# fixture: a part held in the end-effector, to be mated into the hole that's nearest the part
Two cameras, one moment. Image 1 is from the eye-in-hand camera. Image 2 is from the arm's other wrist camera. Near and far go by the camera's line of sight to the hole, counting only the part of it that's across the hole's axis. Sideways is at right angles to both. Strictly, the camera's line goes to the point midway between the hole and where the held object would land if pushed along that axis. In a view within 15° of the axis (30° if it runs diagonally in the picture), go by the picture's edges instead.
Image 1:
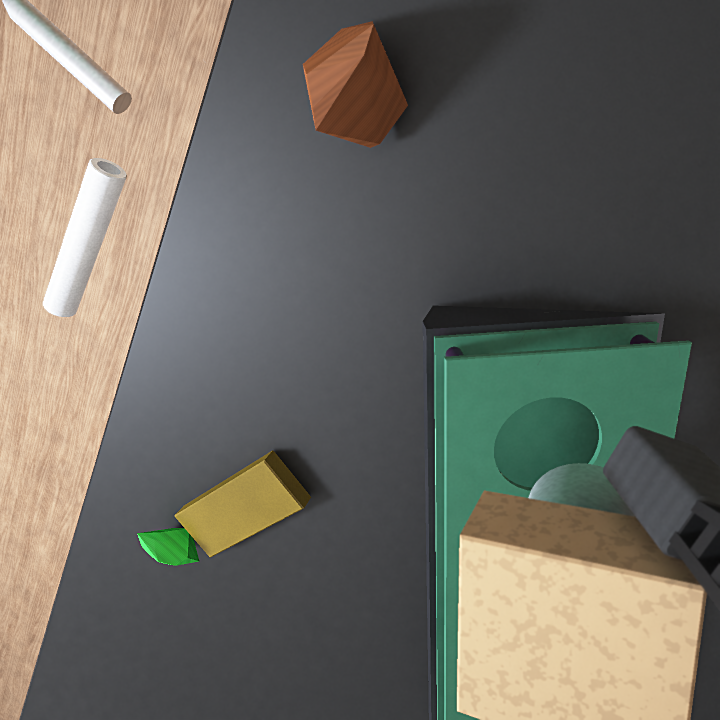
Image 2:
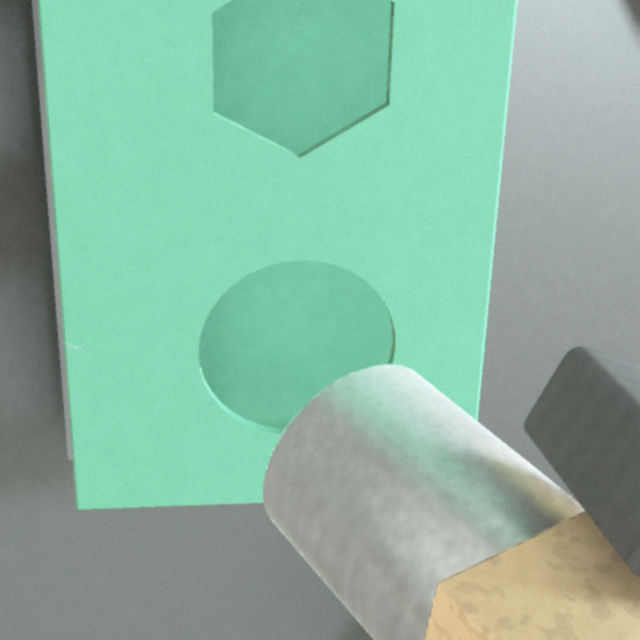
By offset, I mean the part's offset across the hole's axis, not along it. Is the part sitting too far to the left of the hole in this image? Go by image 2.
No
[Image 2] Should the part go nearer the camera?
No
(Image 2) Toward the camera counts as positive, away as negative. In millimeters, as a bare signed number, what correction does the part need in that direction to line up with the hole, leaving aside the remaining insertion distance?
-1.0
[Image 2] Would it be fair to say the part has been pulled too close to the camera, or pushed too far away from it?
pulled
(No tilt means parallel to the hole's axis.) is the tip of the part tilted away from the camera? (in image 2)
no
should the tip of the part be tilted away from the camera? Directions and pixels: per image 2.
yes
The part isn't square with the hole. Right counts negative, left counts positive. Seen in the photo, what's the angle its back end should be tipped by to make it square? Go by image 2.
22°
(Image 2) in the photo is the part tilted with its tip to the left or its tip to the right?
left
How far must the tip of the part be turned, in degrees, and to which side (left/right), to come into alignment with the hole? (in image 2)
22 degrees, right
